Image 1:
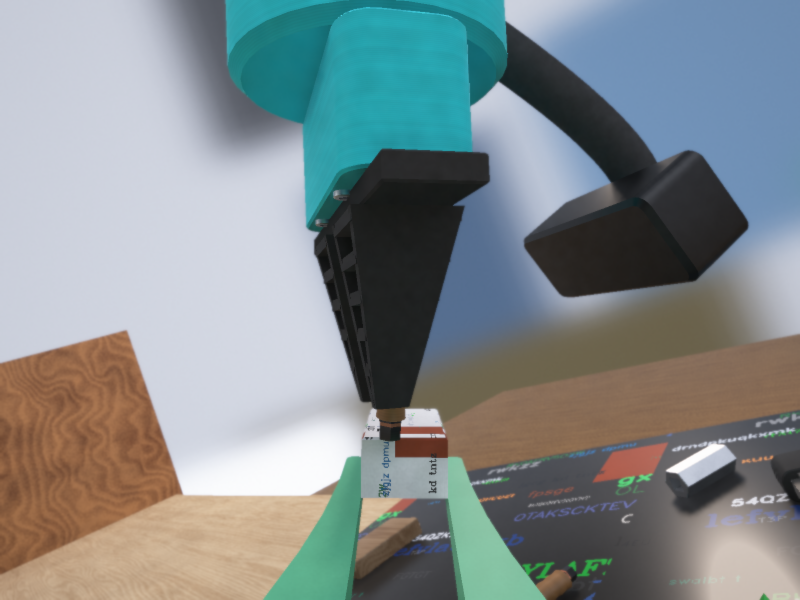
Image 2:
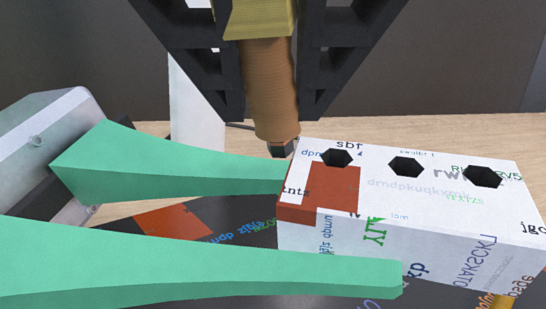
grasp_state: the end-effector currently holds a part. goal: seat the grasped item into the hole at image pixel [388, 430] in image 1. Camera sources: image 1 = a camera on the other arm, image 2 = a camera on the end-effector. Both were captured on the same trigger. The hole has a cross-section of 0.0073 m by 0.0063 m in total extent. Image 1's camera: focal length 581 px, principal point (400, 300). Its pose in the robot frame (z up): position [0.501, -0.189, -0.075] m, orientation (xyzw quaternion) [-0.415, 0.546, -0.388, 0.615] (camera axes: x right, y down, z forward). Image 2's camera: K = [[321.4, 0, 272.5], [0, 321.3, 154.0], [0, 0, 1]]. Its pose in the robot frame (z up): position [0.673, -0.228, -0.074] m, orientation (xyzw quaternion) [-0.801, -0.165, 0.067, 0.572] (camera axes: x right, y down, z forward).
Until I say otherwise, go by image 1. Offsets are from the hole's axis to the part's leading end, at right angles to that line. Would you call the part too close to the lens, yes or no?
Yes
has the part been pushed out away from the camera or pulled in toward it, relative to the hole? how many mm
pulled in toward the camera, 12.7 mm
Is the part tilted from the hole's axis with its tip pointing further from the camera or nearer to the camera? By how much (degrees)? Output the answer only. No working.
further, 5 degrees
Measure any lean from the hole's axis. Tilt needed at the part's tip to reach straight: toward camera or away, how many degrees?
Toward, 5°
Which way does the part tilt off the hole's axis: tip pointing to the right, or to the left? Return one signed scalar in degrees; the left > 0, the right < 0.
3
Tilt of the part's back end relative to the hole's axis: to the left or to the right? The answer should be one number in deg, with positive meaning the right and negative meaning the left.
3
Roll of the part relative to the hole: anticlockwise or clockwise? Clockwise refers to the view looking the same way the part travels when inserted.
anticlockwise
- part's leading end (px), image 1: (389, 438)
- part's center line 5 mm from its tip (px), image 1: (390, 419)
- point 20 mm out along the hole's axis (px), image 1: (389, 359)
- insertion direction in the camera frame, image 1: [-0.01, 1.00, -0.02]
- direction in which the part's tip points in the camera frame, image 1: [-0.06, 1.00, 0.06]
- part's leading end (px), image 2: (281, 150)
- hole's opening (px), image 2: (336, 157)
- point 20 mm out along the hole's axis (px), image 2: (345, 75)
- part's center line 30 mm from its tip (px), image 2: (259, 19)
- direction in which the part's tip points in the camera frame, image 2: [0.14, 0.75, 0.65]
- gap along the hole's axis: 0.4 mm
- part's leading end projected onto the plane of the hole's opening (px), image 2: (281, 152)
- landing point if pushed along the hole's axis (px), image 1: (389, 439)
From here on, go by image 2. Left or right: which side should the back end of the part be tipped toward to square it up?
Right
